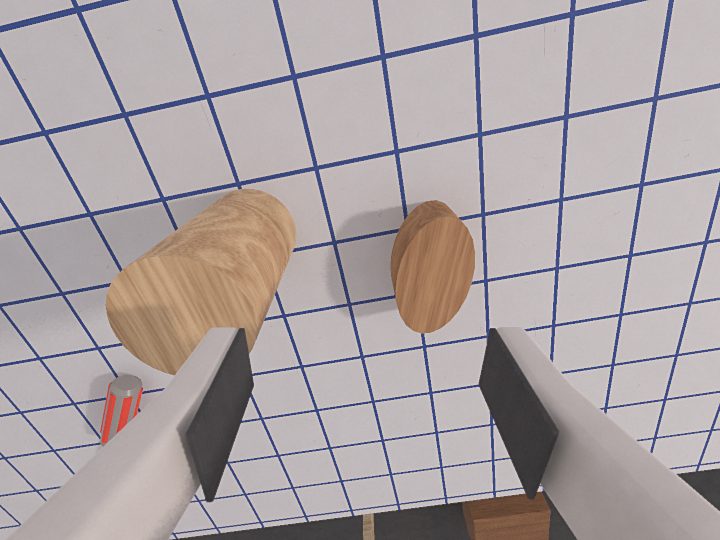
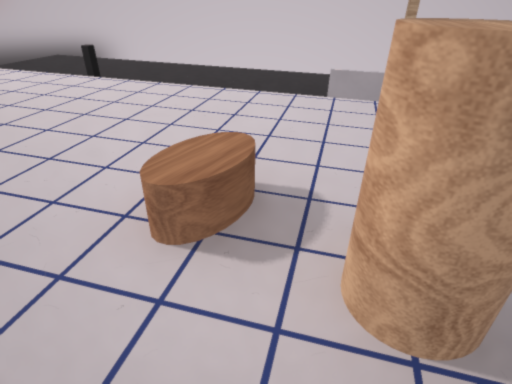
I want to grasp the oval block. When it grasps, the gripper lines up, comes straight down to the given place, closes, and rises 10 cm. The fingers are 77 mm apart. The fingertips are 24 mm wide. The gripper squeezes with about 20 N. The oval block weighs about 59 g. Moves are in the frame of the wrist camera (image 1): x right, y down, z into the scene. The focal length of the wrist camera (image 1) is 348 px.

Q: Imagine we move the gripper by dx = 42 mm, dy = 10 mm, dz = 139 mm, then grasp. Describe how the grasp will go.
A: A finger catches its edge, and pushes it aside.
